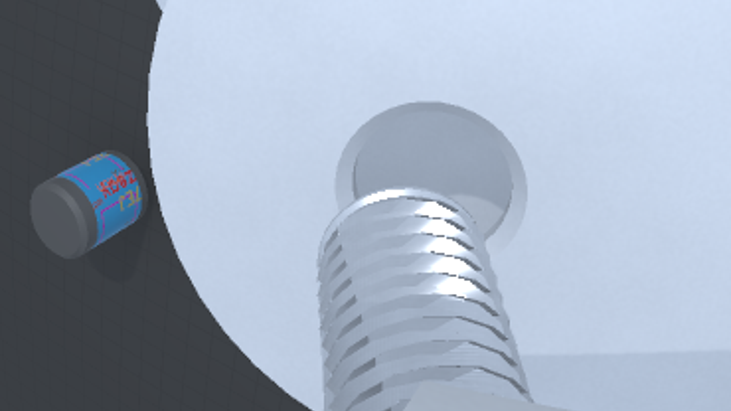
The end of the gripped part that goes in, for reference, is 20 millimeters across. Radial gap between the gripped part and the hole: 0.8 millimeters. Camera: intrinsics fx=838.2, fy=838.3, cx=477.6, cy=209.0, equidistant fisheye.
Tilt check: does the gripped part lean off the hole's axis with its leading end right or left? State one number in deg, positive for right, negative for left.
-14

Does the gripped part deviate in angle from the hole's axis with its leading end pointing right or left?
Left

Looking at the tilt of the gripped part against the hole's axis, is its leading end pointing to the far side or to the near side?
Near side

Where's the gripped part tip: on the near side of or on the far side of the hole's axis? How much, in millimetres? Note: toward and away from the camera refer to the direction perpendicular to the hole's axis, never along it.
2 mm to the far side

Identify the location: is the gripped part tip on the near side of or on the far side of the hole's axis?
Far side

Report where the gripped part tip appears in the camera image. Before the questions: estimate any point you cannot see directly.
(400, 252)

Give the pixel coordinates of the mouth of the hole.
(430, 193)

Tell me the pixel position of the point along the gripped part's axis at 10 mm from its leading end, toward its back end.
(409, 308)

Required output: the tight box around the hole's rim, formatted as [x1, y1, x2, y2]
[349, 116, 512, 264]

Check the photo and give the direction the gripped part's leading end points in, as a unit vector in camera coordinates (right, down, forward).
[-0.18, -0.56, 0.81]

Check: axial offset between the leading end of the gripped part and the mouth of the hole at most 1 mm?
No

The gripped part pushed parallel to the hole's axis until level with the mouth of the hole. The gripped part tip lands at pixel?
(413, 201)

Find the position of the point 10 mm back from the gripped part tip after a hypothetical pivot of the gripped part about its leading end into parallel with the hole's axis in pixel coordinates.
(389, 297)
